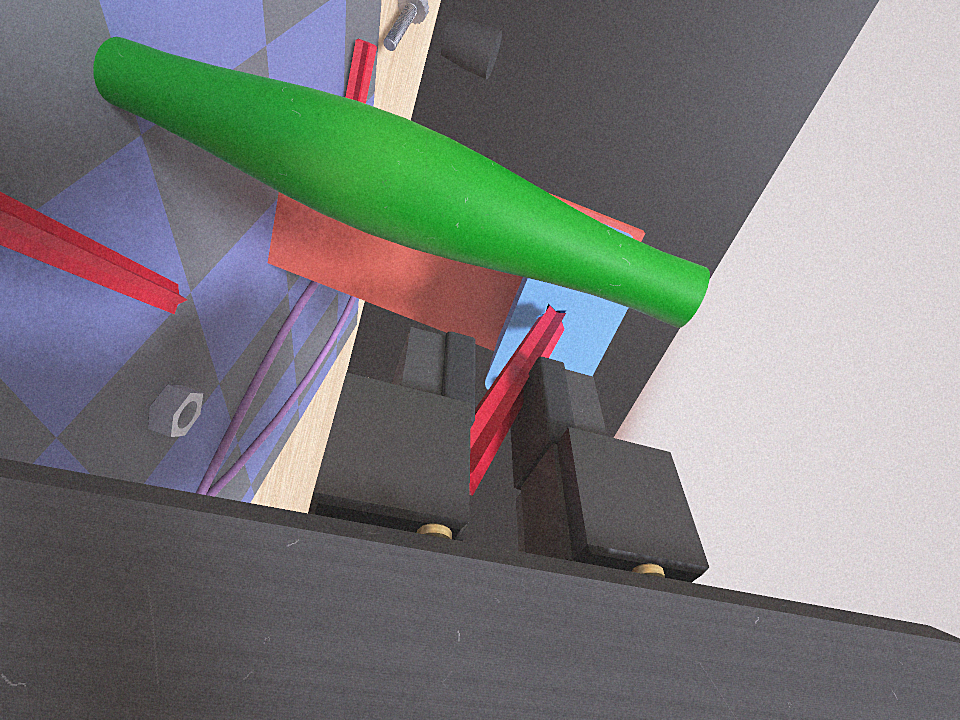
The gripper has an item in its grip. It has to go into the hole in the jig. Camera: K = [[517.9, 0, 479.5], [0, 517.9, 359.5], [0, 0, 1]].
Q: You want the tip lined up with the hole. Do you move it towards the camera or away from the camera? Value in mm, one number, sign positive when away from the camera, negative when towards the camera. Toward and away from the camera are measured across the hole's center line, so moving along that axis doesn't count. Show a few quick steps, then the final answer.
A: Tip at (553, 318), hole at (551, 318)
Gap along the axis ≈ 4.4 mm
Pushed straight in, it lands at (554, 314)
Its miss has a component of 4.6 px towards the camera
Scale that way ≈ 2.87 px/mm
Offset = 4.6 / 2.87 = 1.6 mm
So: 1.6

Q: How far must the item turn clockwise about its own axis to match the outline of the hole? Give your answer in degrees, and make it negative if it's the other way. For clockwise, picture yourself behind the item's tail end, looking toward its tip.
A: 0

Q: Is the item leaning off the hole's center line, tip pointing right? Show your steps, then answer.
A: Tip at (553, 318)
50 mm back along its center line: (505, 396)
If it were straight, that would be at (549, 396)
The difference has a component of 44.5 px left
At about 4.26 px/mm, that's 44.5 / 4.26 = 10.4 mm
Its tail end leans asin(10.4 / 50) = 12° that way, so its tip points right
So: yes

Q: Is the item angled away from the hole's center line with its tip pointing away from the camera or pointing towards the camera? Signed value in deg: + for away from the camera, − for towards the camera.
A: -2

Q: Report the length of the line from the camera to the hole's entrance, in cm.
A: 17.2 cm

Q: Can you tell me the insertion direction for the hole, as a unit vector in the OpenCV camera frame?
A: [0.15, -0.43, 0.89]

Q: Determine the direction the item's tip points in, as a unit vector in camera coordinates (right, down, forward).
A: [0.35, -0.44, 0.83]

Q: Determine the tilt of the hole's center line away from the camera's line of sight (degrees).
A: 21 degrees
